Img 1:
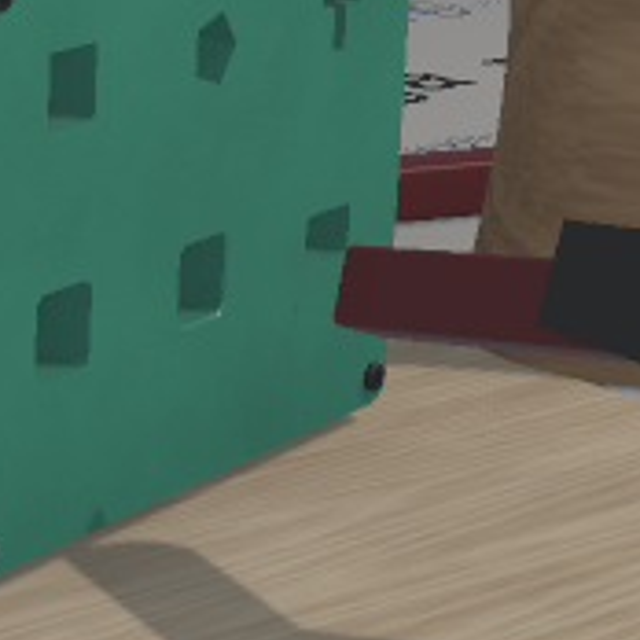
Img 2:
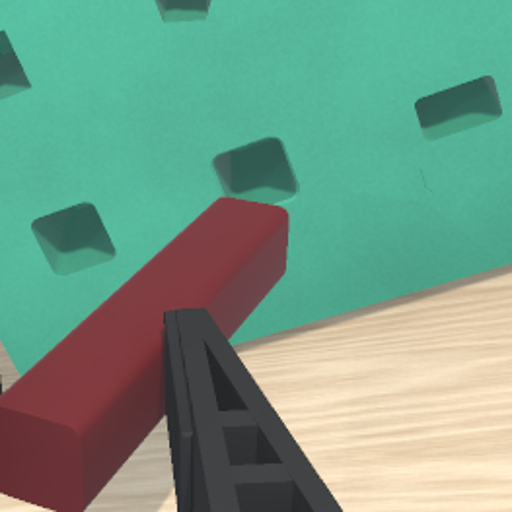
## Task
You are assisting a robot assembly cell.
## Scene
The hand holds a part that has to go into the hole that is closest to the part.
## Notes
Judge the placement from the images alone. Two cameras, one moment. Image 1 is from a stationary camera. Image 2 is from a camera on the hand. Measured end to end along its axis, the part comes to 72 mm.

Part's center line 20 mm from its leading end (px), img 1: [452, 298]
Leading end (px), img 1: [370, 291]
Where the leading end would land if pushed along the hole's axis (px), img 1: [204, 254]
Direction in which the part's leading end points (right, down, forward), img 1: [-0.62, -0.03, 0.78]
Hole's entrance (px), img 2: [255, 178]
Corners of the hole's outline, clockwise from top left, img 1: [182, 249], [228, 232], [224, 311], [178, 329]
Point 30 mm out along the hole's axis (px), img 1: [358, 316]
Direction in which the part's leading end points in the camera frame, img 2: [0.48, -0.44, 0.76]
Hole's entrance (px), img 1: [203, 280]
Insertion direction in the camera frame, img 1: [-0.85, -0.18, 0.50]
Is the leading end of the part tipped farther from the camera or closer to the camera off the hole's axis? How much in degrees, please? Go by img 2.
6.1° farther
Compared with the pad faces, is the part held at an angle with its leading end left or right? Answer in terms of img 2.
Right
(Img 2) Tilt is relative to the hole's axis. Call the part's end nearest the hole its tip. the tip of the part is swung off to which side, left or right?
right
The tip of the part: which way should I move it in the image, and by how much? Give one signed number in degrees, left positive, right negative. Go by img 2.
21.9°
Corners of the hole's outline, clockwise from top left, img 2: [210, 159], [277, 135], [300, 196], [233, 218]
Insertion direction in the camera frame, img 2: [0.11, -0.54, 0.83]
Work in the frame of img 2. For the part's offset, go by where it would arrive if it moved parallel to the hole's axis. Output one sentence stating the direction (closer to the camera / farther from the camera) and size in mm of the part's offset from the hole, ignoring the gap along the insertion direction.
The part is 4 mm closer to the camera.
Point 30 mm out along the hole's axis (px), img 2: [259, 253]
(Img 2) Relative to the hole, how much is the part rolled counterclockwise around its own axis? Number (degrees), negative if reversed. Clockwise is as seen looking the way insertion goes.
-21.2
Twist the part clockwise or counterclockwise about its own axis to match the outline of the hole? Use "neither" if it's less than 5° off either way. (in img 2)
Counterclockwise
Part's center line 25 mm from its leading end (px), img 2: [190, 299]
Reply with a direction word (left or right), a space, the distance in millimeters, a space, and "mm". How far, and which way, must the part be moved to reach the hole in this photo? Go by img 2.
right 1 mm
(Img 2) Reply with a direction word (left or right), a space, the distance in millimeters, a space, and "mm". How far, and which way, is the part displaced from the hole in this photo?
left 1 mm
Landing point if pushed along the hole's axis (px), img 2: [246, 158]
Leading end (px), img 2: [249, 237]
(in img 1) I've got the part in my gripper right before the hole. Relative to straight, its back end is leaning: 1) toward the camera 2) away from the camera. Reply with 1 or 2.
1
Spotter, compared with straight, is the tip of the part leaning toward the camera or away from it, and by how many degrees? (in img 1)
Away from the camera, 22.2°
